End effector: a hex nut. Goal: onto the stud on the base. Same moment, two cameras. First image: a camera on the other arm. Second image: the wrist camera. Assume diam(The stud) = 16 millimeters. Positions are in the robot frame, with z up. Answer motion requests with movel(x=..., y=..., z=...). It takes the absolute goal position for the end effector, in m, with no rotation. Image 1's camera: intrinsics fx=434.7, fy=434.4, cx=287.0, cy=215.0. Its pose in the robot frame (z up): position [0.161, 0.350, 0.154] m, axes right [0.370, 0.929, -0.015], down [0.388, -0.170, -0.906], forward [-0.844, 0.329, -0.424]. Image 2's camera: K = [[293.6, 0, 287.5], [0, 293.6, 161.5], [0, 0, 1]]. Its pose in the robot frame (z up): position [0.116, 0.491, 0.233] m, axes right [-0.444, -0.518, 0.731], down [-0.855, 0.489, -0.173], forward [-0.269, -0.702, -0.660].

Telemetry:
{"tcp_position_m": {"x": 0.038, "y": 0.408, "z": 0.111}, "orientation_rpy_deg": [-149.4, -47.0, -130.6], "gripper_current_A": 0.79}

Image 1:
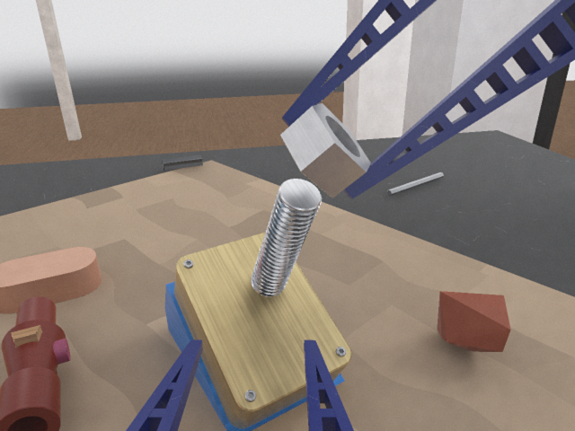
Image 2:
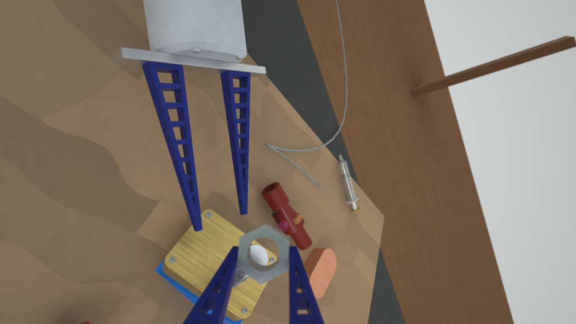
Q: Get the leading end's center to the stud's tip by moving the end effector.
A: movel(x=0.031, y=0.407, z=0.098)

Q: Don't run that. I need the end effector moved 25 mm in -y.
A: movel(x=0.038, y=0.383, z=0.111)
